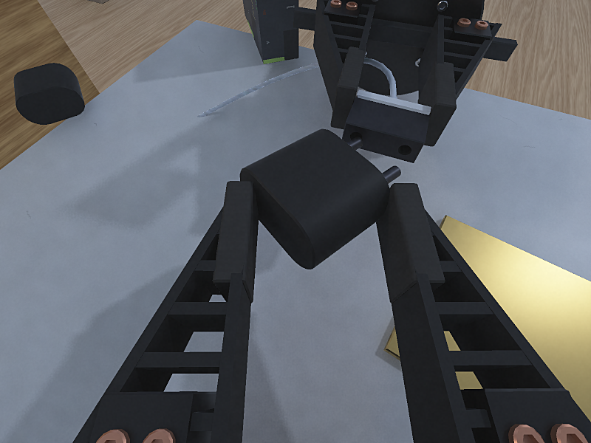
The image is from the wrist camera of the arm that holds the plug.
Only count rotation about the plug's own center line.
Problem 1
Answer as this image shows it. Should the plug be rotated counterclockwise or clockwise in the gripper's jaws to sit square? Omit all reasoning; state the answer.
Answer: Counterclockwise
